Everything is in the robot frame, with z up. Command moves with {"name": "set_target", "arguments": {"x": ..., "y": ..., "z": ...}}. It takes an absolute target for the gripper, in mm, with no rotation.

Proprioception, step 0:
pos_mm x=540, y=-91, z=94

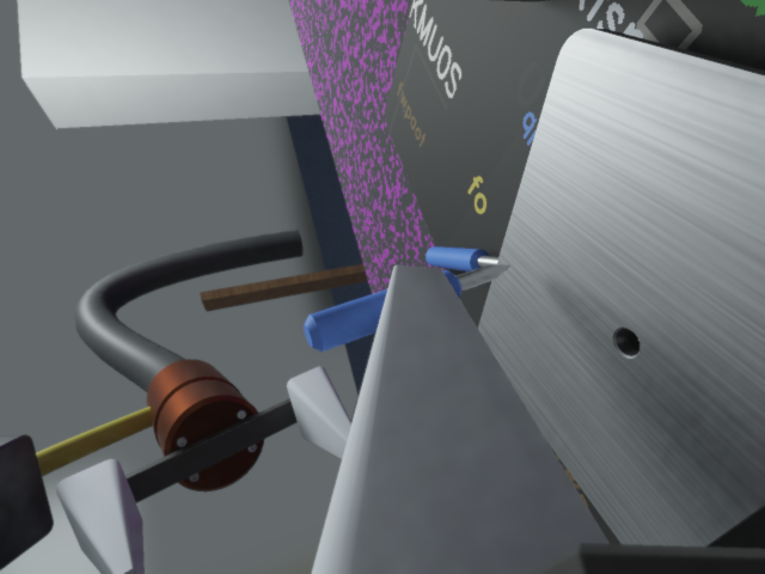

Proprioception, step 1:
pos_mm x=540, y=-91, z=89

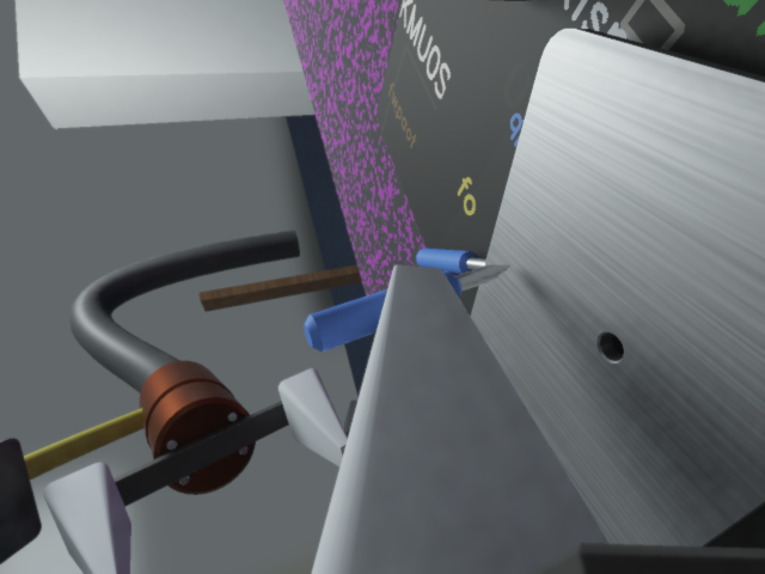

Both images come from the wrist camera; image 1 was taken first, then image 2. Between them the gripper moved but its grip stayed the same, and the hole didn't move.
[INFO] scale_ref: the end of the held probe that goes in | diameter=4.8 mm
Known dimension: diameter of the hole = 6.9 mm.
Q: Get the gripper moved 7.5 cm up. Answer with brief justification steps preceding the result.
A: Now at x=540, y=-91, z=89
Move by x=0, y=0, z=75
x: 540 + 0 = 540
y: -91 + 0 = -91
z: 89 + 75 = 164
Final answer: {"name": "set_target", "arguments": {"x": 540, "y": -91, "z": 164}}

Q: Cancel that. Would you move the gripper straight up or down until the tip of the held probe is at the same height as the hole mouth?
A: {"name": "set_target", "arguments": {"x": 540, "y": -91, "z": 87}}

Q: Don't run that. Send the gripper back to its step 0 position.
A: {"name": "set_target", "arguments": {"x": 540, "y": -91, "z": 94}}
